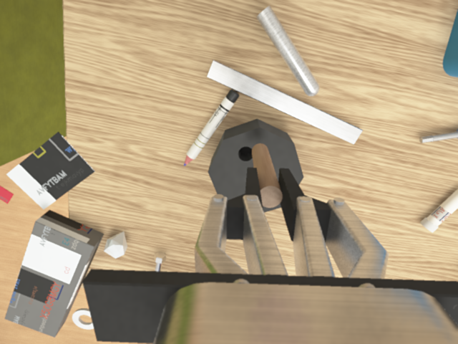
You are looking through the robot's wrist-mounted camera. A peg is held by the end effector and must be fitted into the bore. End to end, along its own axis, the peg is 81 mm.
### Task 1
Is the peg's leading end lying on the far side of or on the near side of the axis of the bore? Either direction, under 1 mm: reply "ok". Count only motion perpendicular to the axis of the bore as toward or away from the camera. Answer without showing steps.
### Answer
near side
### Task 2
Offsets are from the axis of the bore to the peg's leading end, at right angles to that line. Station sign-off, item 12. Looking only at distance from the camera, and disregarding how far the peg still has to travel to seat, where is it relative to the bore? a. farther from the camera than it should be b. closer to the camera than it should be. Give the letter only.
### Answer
b
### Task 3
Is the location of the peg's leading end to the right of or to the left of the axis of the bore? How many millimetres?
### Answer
right, 12 mm
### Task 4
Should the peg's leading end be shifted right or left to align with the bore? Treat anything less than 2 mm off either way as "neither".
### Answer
left
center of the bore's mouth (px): (245, 154)
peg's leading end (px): (259, 151)
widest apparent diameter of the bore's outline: 16 px
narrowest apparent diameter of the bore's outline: 15 px
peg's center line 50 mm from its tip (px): (265, 175)
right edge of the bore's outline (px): (253, 152)
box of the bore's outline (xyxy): [238, 146, 253, 161]
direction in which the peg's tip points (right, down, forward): [0.03, -0.38, 0.92]
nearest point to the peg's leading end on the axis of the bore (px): (246, 162)
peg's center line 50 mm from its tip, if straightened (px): (265, 175)
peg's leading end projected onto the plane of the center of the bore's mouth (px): (258, 144)
